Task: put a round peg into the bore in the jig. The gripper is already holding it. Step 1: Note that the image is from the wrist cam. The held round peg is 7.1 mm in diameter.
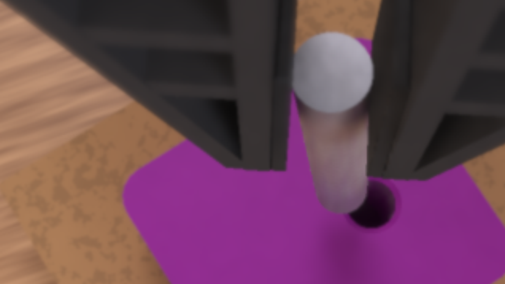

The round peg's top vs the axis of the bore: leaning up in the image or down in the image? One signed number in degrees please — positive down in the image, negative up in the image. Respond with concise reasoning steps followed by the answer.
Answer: Leading end at (341, 188)
50 mm back along its center line: (334, 104)
If it were straight, that would be at (371, 102)
The difference has a component of 1.5 px down in the image
At about 10.15 px/mm, that's 1.5 / 10.15 = 0.1 mm
Its top leans asin(0.1 / 50) = 0° that way
Answer: 0
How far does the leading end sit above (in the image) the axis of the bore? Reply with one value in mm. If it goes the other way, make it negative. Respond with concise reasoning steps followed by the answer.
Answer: Leading end at (341, 188), bore at (371, 203)
Gap along the axis ≈ 12.2 mm
Pushed straight in, it lands at (336, 201)
Its miss has a component of 1.6 px up in the image
Scale that way ≈ 6.69 px/mm
Offset = 1.6 / 6.69 = 0.2 mm
Answer: 0.2
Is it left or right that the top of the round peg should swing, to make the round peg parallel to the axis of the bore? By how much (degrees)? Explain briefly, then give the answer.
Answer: Leading end at (341, 188)
50 mm back along its center line: (334, 104)
If it were straight, that would be at (371, 102)
The difference has a component of 37.8 px left
At about 10.42 px/mm, that's 37.8 / 10.42 = 3.6 mm
Its top leans asin(3.6 / 50) = 4° that way, so its leading end points right
Answer: right, 4°
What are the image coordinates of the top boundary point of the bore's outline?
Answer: (371, 179)
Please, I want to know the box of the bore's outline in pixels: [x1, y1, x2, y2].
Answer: [346, 179, 396, 228]
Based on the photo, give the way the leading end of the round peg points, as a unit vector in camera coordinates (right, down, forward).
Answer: [0.05, 0.19, 0.98]
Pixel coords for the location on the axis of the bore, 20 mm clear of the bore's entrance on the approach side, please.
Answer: (384, 180)
